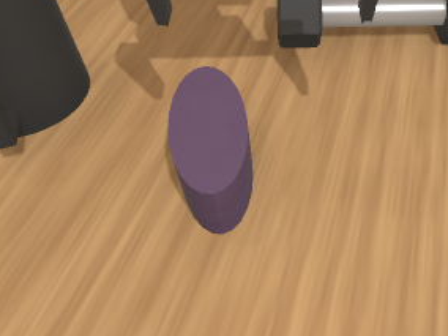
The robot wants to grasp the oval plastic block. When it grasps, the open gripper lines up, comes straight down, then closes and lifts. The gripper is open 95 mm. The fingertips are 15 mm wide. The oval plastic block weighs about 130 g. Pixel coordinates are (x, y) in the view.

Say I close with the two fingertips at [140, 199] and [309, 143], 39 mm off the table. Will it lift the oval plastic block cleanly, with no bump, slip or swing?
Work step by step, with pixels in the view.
Way in: clear.
The fingers overlap it by 3 mm from their tips.
Width at the pads: 36 mm
Once gripped, the pads press on it about 20° from head-on.
Weight: about 130 g
Center of mass: [212, 145], 36 mm horizontally from the middle of where it's gripped
The pads can hold that.
Answer: Yes.
